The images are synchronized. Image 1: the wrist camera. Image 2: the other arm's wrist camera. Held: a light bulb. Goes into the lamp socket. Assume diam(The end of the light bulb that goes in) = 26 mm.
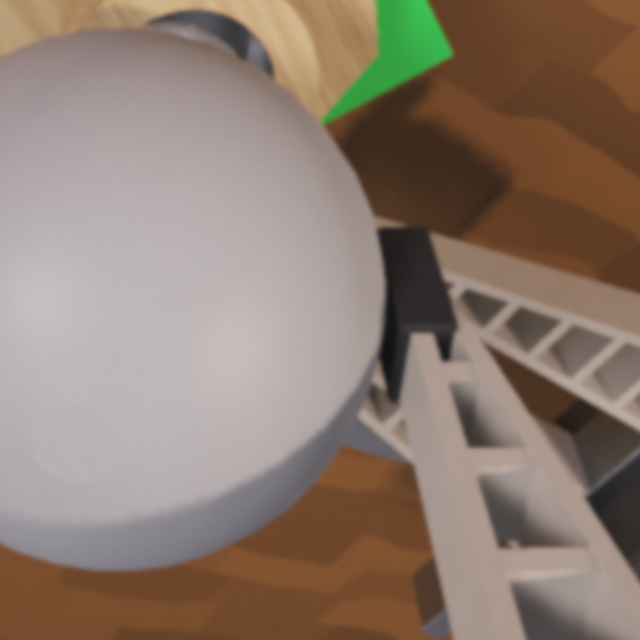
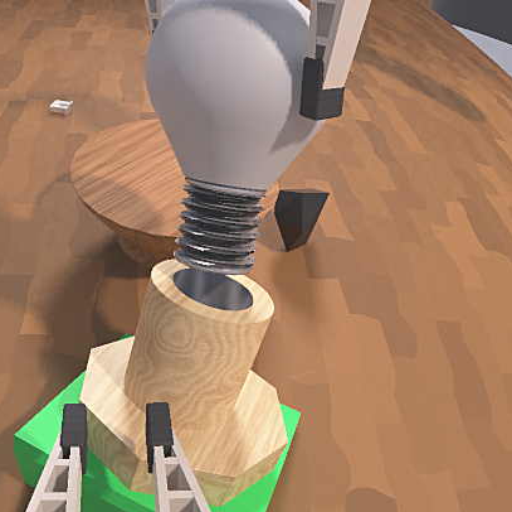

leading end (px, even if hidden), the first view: [170, 100]
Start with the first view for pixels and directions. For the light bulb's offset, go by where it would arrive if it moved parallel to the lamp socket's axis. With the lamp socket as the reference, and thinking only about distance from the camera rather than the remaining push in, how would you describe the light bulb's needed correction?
Further from the camera
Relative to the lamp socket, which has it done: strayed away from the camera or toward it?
toward
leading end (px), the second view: [213, 263]
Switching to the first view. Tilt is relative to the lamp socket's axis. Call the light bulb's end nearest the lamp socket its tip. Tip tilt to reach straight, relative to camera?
4° toward the camera.
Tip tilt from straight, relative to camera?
4° away from the camera.
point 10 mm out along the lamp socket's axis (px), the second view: [222, 259]
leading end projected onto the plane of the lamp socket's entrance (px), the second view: [207, 281]
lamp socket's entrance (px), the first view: [191, 90]
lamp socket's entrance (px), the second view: [213, 288]
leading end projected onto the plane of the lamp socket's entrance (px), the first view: [166, 85]
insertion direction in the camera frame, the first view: [-0.07, -0.34, 0.94]
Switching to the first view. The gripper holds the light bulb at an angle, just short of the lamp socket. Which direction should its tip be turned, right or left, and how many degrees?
Left, 10 degrees
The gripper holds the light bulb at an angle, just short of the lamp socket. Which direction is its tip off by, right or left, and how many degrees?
Right, 10 degrees
